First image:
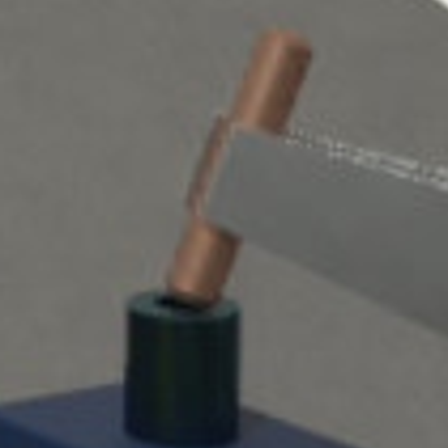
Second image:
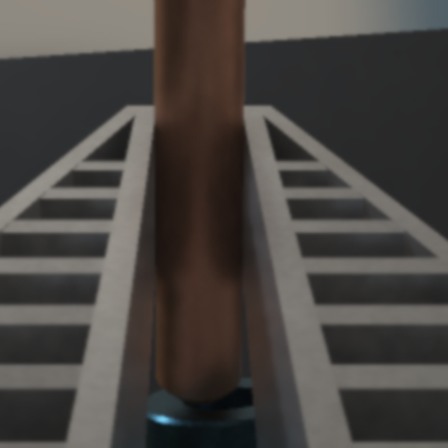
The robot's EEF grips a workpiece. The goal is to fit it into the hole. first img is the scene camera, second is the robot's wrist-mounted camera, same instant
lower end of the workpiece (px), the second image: [198, 387]
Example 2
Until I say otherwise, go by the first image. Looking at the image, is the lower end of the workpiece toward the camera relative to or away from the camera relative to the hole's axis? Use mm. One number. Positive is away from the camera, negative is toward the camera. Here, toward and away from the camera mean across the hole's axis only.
-3.0
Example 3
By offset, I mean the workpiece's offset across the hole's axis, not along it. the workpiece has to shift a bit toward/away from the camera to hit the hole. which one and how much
away, 3.0 mm
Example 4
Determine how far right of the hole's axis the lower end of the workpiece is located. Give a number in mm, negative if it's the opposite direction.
0.7
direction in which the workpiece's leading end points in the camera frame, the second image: [0.00, 0.98, 0.19]
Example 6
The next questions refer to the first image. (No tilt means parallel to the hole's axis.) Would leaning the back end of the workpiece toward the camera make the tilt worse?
No
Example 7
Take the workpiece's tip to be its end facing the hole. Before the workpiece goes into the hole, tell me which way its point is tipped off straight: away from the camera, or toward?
Toward
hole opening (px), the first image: [183, 303]
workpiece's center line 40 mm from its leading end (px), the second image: [199, 59]
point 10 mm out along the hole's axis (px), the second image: [220, 308]
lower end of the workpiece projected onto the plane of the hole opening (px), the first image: [188, 307]
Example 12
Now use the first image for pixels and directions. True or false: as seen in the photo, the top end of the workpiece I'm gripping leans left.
False
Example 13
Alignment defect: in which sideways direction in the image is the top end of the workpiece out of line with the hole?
Right
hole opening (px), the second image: [225, 398]
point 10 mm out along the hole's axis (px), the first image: [184, 248]
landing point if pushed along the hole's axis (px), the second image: [199, 399]
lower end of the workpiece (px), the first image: [188, 300]
